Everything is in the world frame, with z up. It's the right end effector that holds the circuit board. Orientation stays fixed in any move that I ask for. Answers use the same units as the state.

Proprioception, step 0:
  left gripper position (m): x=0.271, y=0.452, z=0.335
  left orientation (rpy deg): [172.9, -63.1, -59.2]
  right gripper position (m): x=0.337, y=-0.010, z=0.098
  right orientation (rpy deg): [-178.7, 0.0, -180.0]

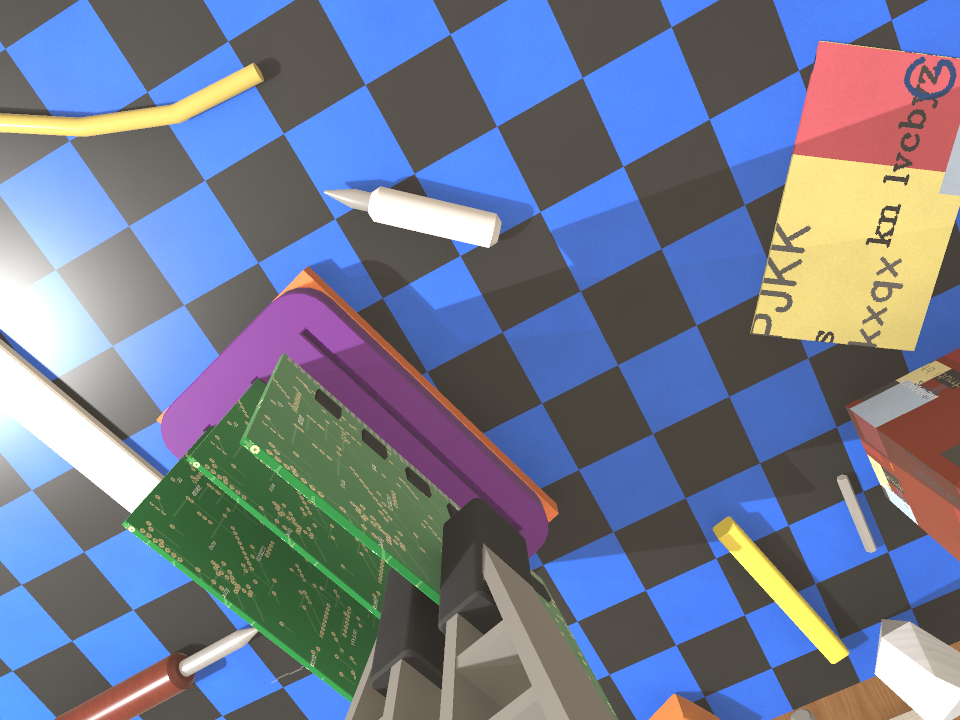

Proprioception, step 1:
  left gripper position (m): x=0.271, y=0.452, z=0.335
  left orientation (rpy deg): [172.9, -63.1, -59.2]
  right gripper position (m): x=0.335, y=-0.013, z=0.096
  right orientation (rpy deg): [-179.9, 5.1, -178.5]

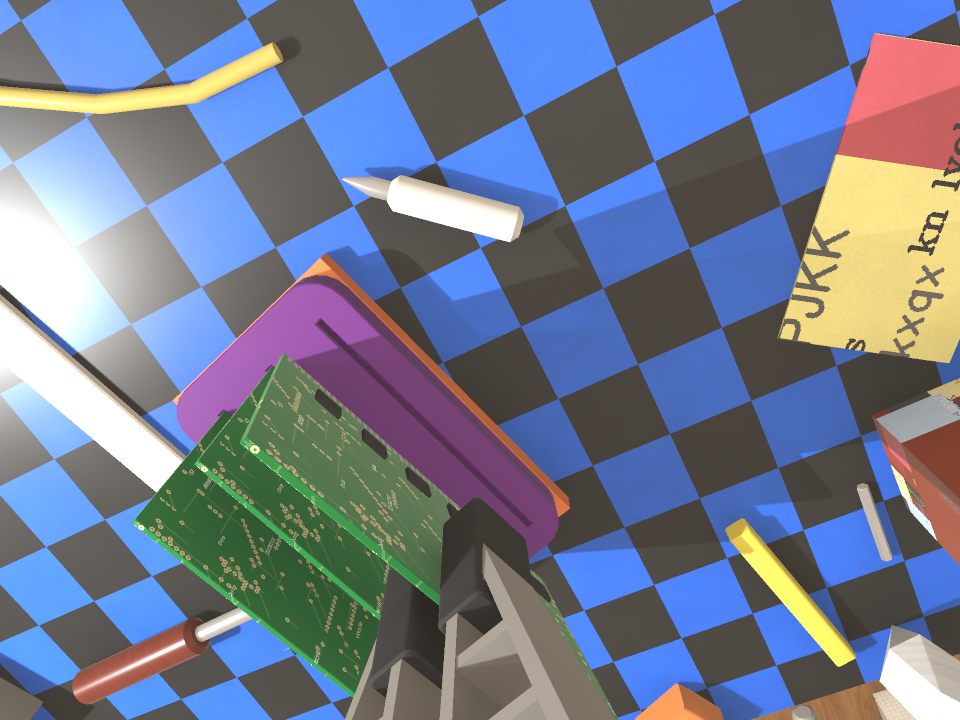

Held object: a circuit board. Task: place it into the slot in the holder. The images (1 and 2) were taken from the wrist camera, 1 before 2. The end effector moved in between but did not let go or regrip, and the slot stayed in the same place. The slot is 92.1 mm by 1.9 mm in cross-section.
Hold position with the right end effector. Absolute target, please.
x=0.335, y=-0.013, z=0.096

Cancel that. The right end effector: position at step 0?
x=0.337, y=-0.010, z=0.098
